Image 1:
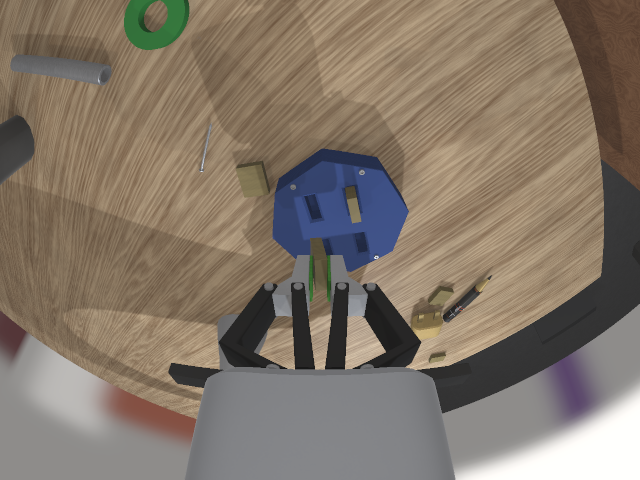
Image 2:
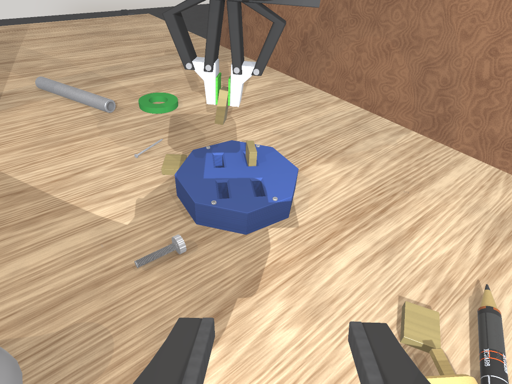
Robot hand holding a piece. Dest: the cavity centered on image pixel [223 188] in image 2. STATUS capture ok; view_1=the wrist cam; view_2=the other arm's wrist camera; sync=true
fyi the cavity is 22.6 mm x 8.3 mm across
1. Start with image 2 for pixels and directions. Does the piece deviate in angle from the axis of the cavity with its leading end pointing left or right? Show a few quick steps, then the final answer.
Leading end at (220,121)
20 mm back along its center line: (224,98)
If it were straight, that would be at (220,99)
The difference has a component of 3.8 px right
At about 1.21 px/mm, that's 3.8 / 1.21 = 3.1 mm
Its rear end leans asin(3.1 / 20) = 9° that way, so its leading end points left
So: left
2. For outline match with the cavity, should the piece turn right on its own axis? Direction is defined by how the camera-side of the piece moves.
yes
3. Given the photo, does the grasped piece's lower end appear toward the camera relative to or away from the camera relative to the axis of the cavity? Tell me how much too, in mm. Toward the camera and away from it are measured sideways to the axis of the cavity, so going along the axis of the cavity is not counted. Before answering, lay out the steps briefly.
Image 2: leading end at (220,121), cavity at (223,188)
Image 1: leading end at (316,252), cavity at (326,250)
Let g be the gap along the axis, d the offset away from image 2's camera, and s the offset to the right in image 2
s ≈ -2.1 mm
In image 2 it looks 57.9 mm out along the axis: 0.79 g + 0.62 d = 57.9
In image 1 it looks 0.9 mm out along the axis: 0.68 g - 0.73 d - 0.09 s = 0.9
Solving: g = 42.8 mm, d = 38.9 mm
So: away, 38.9 mm
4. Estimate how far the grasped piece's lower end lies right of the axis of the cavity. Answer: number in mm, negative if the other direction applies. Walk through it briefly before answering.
Leading end at (220,121), cavity at (223,188)
Gap along the axis ≈ 43.0 mm
Pushed straight in, it lands at (220,163)
Its miss has a component of 2.3 px left
Scale that way ≈ 1.12 px/mm
Offset = 2.3 / 1.12 = 2.1 mm
So: -2.1
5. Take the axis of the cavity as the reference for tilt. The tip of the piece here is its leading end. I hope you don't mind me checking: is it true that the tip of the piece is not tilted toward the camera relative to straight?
No
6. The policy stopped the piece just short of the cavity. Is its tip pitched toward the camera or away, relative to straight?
Its tip is pitched toward the camera.
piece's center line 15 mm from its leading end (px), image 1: (318,264)
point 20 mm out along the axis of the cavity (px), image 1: (327,267)
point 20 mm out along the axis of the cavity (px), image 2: (223,169)
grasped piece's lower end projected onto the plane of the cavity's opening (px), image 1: (316,214)
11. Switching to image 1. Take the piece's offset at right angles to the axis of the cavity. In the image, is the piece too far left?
Yes
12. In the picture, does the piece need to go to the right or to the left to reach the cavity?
It needs to go to the right.
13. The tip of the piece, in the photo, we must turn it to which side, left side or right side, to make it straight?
right
